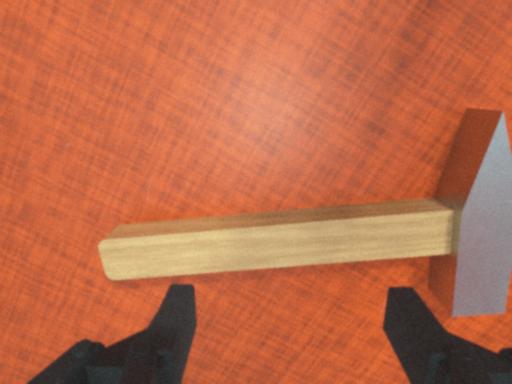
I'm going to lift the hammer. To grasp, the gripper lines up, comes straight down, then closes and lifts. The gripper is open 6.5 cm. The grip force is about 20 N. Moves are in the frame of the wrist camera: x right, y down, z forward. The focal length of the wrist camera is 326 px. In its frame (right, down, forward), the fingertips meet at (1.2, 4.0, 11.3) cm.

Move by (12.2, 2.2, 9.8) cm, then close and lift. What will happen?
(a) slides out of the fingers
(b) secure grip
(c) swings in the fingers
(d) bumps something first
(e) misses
c

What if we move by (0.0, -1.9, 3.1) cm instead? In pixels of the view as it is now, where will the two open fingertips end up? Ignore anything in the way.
(209, 238) and (356, 239)

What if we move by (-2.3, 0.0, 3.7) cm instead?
(160, 277) and (301, 279)

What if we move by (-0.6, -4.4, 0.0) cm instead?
(178, 178) and (366, 179)

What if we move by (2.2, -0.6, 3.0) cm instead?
(259, 269) and (409, 270)

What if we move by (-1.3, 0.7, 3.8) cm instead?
(183, 292) and (324, 294)

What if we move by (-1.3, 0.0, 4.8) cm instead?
(188, 272) and (320, 273)

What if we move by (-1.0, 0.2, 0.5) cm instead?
(170, 306) and (350, 309)
